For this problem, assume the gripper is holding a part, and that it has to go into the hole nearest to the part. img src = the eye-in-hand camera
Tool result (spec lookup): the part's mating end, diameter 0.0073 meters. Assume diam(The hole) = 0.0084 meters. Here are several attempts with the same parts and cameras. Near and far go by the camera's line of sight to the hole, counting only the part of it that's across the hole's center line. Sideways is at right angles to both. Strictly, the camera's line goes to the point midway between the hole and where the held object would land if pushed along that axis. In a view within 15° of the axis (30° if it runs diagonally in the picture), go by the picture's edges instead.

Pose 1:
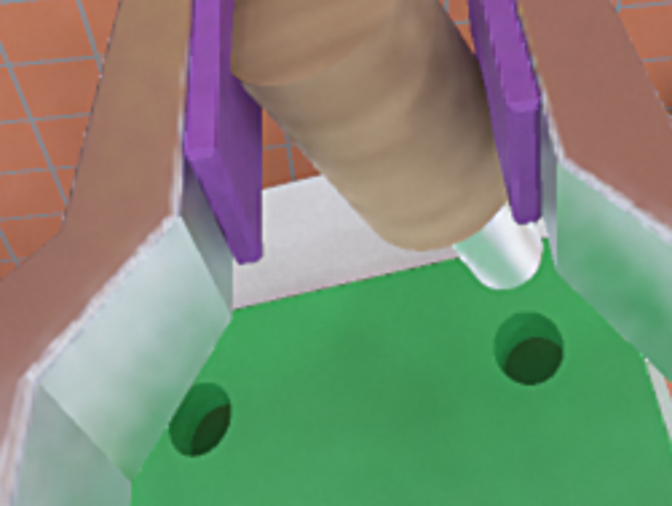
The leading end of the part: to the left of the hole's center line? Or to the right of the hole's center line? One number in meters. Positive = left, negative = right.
-0.0015
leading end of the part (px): [507, 253]
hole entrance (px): [528, 347]
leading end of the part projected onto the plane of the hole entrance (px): [553, 374]

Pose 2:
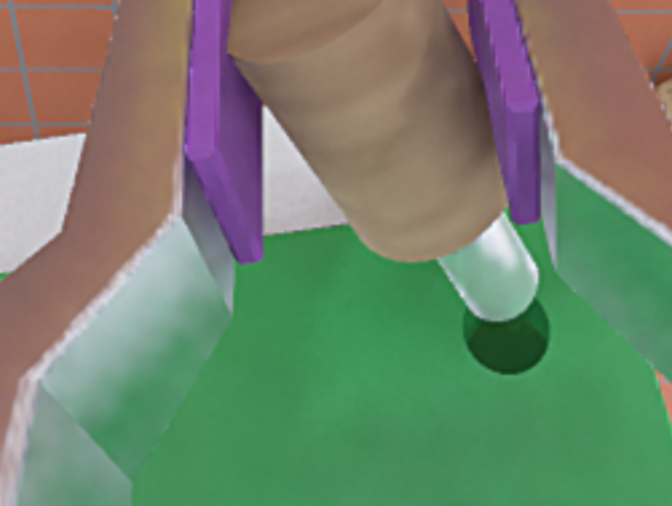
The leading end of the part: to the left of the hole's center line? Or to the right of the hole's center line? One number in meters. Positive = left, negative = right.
0.0001
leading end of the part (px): [501, 285]
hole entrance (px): [505, 327]
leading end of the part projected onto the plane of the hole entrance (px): [503, 309]

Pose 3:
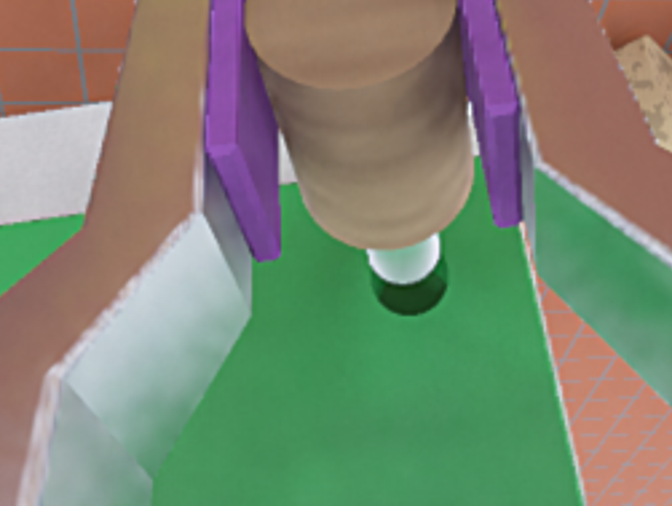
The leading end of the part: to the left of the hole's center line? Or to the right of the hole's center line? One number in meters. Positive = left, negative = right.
0.0000
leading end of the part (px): [403, 248]
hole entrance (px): [409, 275]
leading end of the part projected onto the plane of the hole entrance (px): [409, 275]

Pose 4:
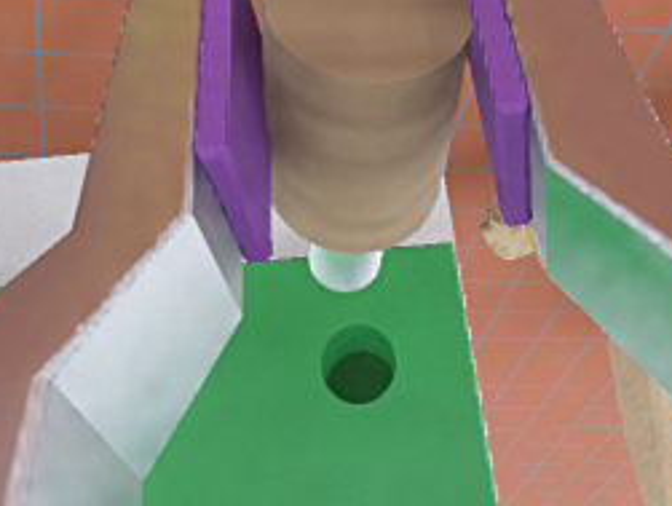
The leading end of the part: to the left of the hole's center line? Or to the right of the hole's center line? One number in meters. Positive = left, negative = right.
0.0000
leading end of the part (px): [344, 257]
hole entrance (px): [358, 363]
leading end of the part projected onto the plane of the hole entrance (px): [354, 333]

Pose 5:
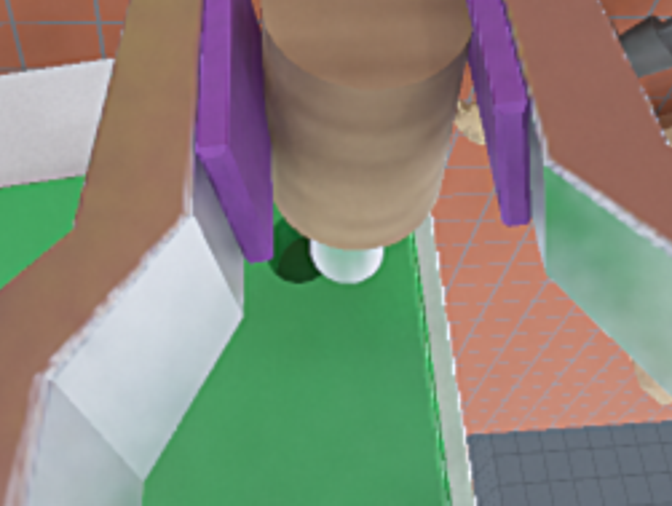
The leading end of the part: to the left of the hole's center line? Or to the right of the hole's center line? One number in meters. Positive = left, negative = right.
-0.0045
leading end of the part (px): [347, 248]
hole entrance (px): [301, 245]
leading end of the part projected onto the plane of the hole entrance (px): [360, 288]

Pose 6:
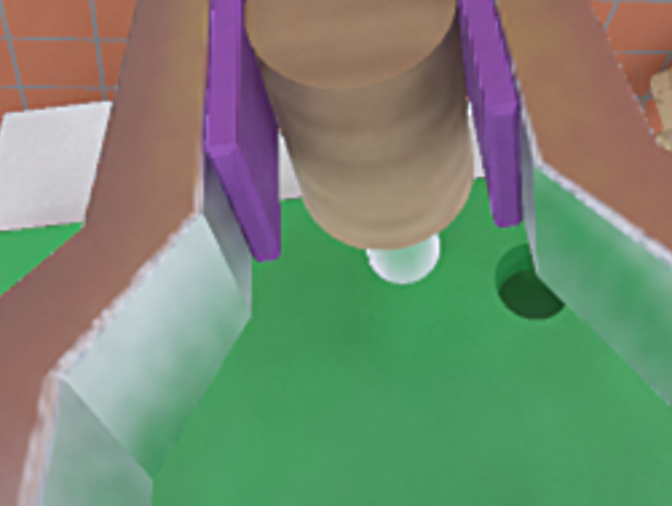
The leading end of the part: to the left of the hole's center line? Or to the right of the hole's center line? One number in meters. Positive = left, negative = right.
0.0132
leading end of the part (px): [403, 248]
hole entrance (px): [532, 280]
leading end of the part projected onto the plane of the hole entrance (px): [415, 299]

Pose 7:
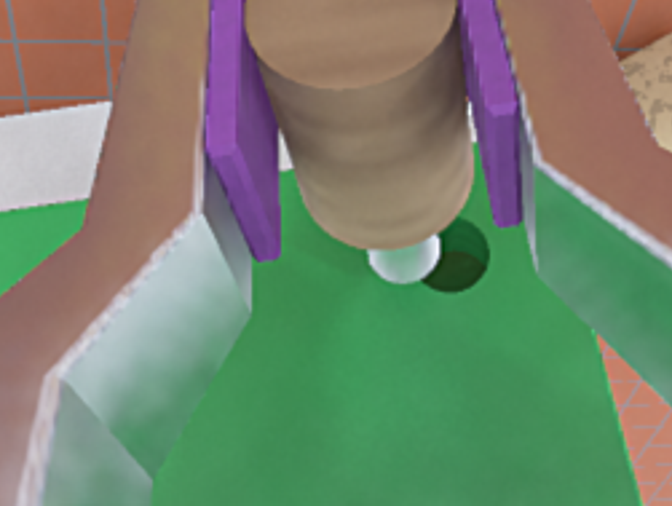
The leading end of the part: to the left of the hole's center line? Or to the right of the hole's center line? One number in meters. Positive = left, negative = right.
0.0046
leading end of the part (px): [403, 248]
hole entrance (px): [449, 253]
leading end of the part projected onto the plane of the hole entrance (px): [406, 264]
